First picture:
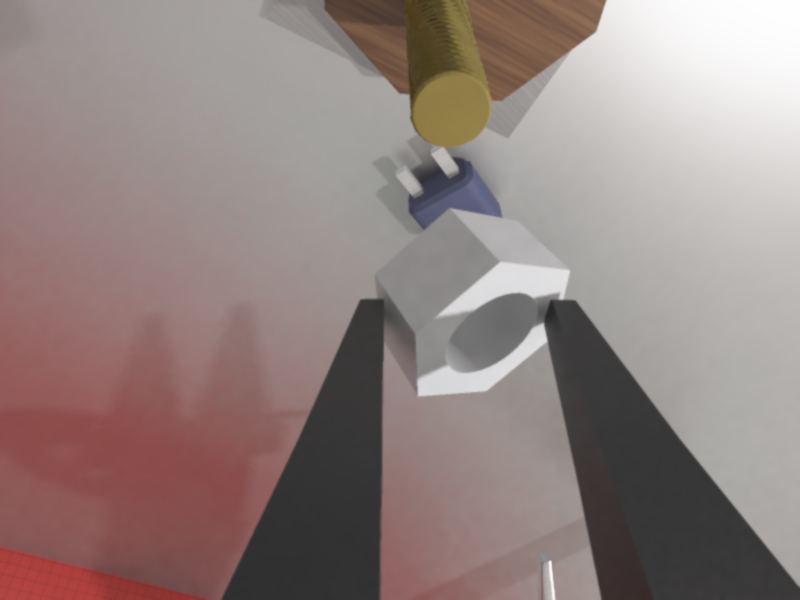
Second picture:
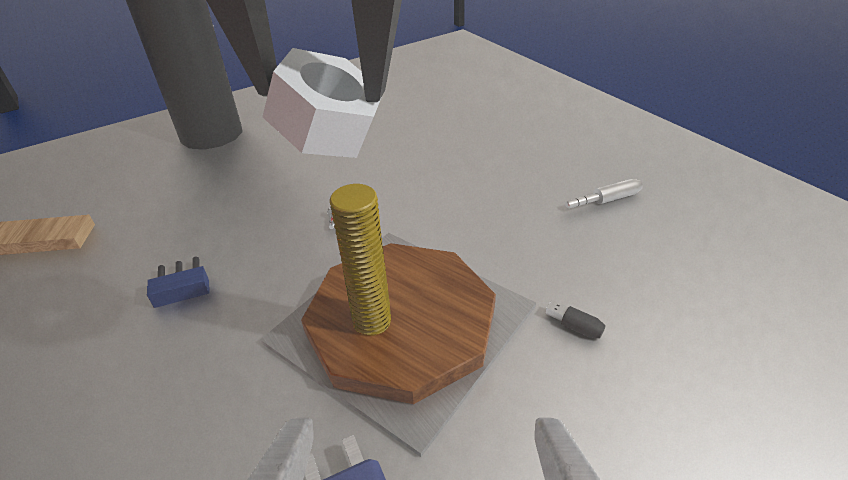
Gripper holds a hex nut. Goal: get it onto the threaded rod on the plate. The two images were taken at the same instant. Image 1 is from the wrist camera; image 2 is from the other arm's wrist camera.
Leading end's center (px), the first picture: [447, 279]
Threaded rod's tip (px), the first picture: [451, 112]
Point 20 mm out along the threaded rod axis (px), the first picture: [456, 150]
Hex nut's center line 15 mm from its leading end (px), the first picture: [479, 319]
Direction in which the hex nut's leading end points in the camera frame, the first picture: [-0.44, -0.63, 0.64]
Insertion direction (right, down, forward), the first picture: [-0.01, -0.72, 0.69]
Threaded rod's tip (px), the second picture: [353, 196]
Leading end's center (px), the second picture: [317, 124]
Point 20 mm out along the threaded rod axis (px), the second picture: [347, 161]
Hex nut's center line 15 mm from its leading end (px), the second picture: [328, 93]
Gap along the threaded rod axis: 49 mm
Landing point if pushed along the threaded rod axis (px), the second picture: [335, 219]
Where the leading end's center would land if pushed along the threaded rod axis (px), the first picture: [436, 170]
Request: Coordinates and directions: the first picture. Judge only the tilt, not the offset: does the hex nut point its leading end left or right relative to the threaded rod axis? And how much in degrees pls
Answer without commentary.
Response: 25.4° left
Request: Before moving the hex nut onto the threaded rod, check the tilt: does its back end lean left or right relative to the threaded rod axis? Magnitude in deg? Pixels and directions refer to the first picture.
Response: 25.4° right
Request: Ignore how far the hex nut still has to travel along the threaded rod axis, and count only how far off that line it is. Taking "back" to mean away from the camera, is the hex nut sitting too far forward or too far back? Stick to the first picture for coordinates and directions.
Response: too far back
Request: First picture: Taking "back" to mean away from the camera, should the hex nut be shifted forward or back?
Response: forward
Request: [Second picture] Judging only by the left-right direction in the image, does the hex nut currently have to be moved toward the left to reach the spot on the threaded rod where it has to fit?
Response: No
